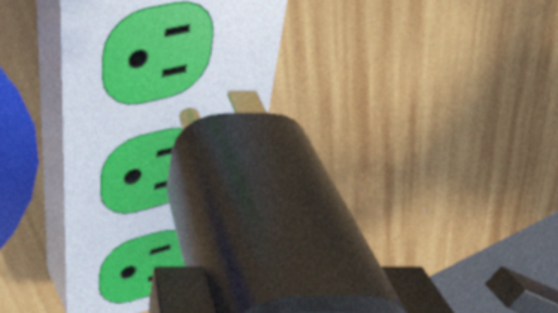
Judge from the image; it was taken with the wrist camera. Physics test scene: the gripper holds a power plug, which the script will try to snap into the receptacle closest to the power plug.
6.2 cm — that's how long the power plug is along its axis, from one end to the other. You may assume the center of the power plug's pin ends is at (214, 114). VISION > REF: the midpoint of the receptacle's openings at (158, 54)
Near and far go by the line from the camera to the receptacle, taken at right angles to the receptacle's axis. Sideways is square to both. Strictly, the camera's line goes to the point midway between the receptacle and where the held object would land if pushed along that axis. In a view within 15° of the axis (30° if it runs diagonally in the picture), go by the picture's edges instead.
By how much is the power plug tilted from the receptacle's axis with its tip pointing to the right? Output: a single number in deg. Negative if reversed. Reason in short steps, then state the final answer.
Tip at (214, 114)
50 mm back along its center line: (286, 299)
If it were straight, that would be at (372, 283)
The difference has a component of 72.7 px to the left
At about 6.04 px/mm, that's 72.7 / 6.04 = 12.0 mm
Its rear end leans asin(12.0 / 50) = 14° that way, so its tip points to the right
So: 14

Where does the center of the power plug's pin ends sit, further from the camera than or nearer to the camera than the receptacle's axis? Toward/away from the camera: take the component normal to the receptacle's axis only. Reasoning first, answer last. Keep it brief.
Tip at (214, 114), receptacle at (158, 54)
Gap along the axis ≈ 29.2 mm
Pushed straight in, it lands at (156, 52)
Its miss has a component of 3.3 px nearer to the camera
Scale that way ≈ 2.85 px/mm
Offset = 3.3 / 2.85 = 1.2 mm
So: Nearer
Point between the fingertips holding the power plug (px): (282, 288)
